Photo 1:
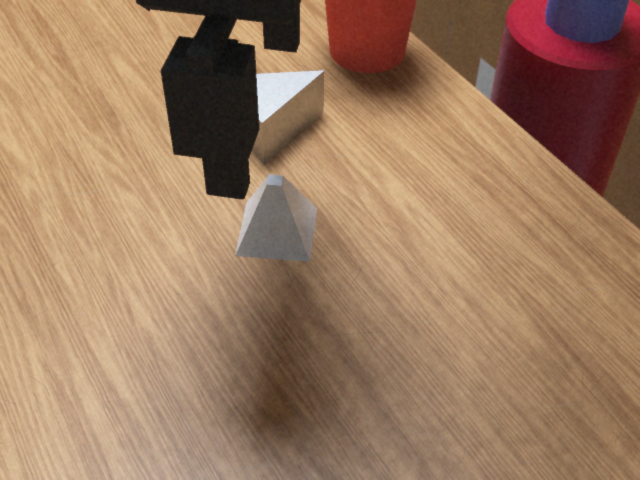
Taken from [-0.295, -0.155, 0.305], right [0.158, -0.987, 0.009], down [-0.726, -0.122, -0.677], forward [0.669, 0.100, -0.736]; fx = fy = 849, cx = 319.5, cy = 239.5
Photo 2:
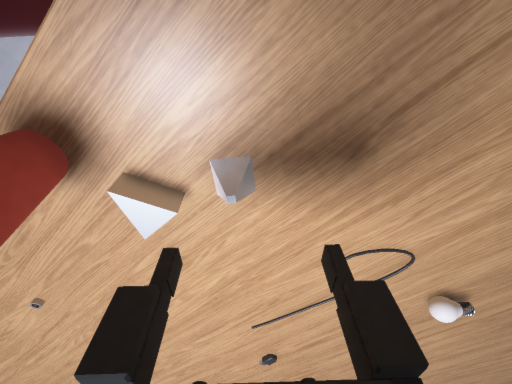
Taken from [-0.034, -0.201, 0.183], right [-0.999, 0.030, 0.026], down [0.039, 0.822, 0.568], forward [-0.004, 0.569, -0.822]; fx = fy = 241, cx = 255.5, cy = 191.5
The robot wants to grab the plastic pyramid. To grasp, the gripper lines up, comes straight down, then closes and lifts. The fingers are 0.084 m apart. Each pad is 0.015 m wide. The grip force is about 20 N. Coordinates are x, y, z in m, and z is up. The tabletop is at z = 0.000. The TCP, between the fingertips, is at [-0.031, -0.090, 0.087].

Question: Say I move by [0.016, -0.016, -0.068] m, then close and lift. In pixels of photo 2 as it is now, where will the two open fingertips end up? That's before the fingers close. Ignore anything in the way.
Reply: [176, 175] and [283, 173]

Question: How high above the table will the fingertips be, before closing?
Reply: 0.019 m

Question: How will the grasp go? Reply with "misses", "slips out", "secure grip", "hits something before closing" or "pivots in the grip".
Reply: secure grip

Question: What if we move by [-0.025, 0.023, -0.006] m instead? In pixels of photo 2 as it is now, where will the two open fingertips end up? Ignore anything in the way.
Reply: [228, 269] and [353, 266]

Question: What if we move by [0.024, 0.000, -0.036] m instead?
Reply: [158, 217] and [276, 215]
